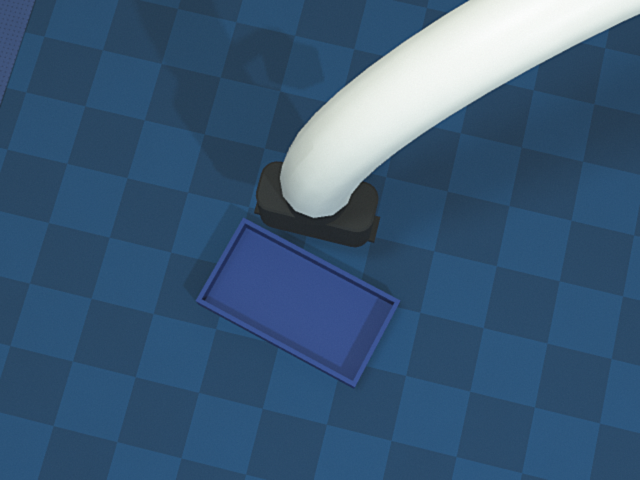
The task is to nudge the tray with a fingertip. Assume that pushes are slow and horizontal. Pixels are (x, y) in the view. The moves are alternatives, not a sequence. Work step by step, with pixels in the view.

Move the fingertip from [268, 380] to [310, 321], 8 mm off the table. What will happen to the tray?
Center of mass: [298, 303]
Looking along the push, its line passes 19 mm right of the center of mass.
Pushing on the right turns it counterclockwise.
Answer: It slides, and turns counterclockwise by about 20° (seen from above).

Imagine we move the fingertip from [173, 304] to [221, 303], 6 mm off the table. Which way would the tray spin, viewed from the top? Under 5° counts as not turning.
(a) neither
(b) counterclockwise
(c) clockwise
Center of mass: [298, 303]
Looking along the push, its line passes 2 mm left of the center of mass.
That leaves almost no lever to turn it.
Answer: a

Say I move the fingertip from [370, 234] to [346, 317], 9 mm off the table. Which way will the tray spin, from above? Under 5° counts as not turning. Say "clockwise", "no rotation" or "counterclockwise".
Center of mass: [298, 303]
Looking along the push, its line passes 46 mm left of the center of mass.
Pushing on the left turns it clockwise.
Answer: clockwise

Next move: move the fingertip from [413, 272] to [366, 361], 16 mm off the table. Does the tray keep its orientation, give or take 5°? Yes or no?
Center of mass: [298, 303]
Looking along the push, its line passes 80 mm left of the center of mass.
Pushing on the left turns it clockwise.
Answer: No

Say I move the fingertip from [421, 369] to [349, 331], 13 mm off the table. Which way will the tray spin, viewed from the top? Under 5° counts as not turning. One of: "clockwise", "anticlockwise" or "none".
Center of mass: [298, 303]
Looking along the push, its line passes 1 mm left of the center of mass.
That leaves almost no lever to turn it.
Answer: none

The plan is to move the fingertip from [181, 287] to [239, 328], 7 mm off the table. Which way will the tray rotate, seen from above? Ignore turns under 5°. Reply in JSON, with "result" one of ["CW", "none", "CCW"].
Center of mass: [298, 303]
Looking along the push, its line passes 50 mm right of the center of mass.
Pushing on the right turns it counterclockwise.
Answer: {"result": "CCW"}
